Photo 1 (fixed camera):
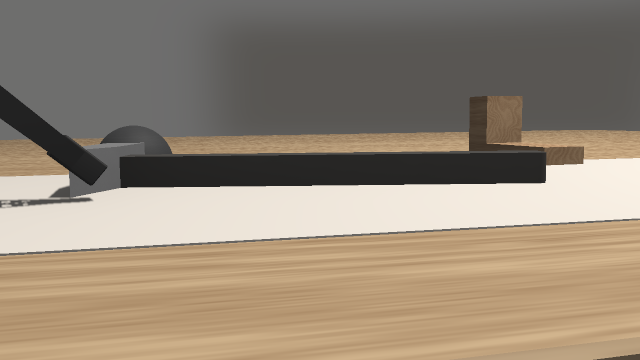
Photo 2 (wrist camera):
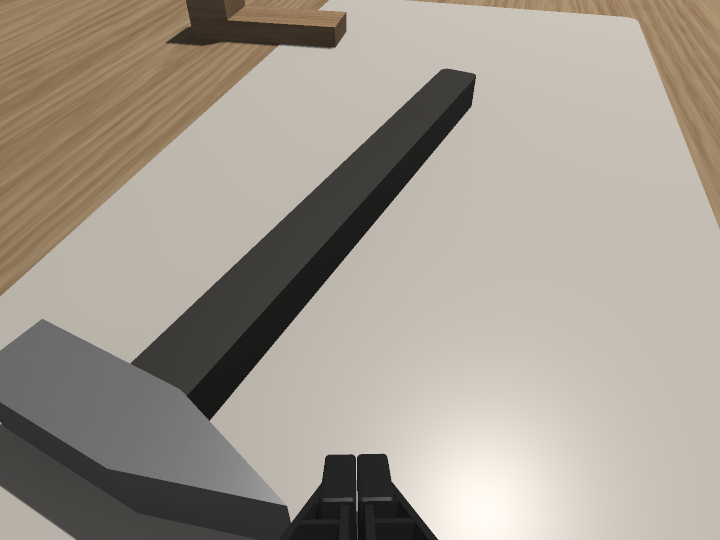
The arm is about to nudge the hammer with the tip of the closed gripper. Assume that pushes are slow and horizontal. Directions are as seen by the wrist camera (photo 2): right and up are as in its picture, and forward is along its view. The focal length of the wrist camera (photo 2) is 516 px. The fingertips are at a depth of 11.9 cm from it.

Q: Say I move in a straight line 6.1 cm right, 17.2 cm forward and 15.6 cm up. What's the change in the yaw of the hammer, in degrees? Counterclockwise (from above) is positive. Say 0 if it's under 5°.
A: 0

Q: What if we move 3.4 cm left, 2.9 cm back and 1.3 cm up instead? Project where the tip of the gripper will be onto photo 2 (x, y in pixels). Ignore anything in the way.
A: [161, 470]

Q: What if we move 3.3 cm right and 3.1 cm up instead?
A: [500, 344]

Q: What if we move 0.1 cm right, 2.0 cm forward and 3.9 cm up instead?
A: [362, 302]
